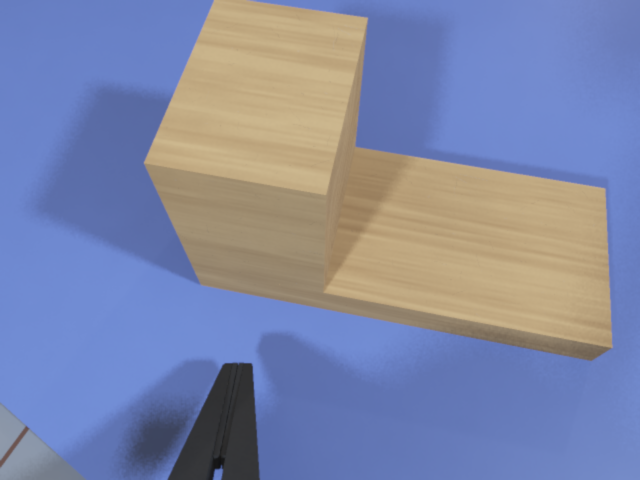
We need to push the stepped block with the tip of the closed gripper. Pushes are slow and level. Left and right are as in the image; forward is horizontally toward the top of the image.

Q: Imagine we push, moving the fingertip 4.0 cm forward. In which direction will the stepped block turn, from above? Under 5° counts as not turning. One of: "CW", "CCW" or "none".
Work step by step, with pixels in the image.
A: The push goes from (238, 367) to (247, 236).
In the image, it goes mostly up.
The center of mass is at (335, 192). Projected to the push's height, it's at (334, 211).
The push's line passes left of the center of mass.
Pushing up, left of the center of mass, turns it clockwise.
Answer: CW
